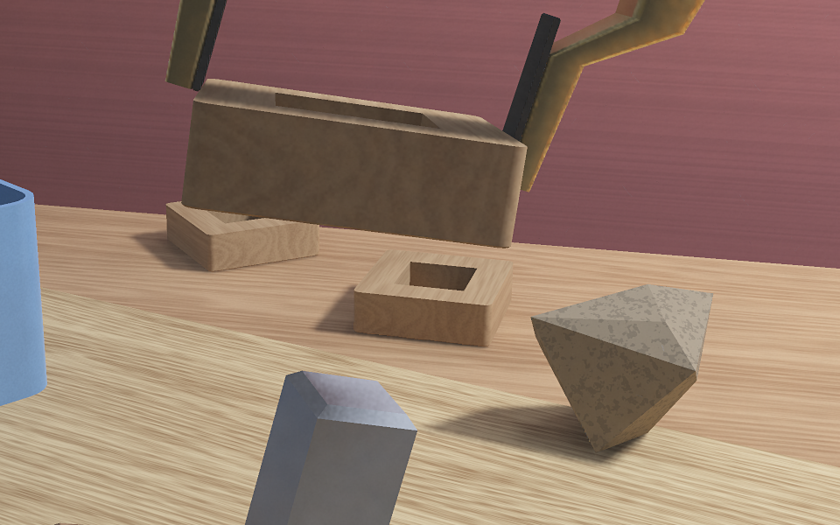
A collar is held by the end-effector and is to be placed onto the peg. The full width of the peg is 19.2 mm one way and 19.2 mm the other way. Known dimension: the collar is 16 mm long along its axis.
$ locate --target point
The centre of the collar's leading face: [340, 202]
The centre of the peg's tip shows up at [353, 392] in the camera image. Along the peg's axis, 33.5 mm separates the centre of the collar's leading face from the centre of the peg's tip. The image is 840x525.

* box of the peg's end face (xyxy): [301, 370, 406, 414]
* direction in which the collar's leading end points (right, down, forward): [-0.15, 0.97, 0.19]
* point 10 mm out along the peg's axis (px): [368, 340]
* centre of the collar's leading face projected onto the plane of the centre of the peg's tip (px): [290, 383]

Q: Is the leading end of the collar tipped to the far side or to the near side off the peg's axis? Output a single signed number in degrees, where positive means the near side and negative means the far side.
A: +2

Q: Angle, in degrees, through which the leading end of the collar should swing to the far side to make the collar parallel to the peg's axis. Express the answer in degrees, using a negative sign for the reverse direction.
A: +2

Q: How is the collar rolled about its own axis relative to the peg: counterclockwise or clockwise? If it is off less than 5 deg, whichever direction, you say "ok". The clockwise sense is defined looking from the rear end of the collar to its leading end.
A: clockwise

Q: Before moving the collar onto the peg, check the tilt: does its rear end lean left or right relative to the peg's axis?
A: left

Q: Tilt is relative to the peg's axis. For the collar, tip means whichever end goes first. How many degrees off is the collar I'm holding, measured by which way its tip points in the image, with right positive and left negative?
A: 7°

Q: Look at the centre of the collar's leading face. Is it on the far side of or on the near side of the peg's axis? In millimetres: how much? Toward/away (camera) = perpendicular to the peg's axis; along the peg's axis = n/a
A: near side, 4.4 mm
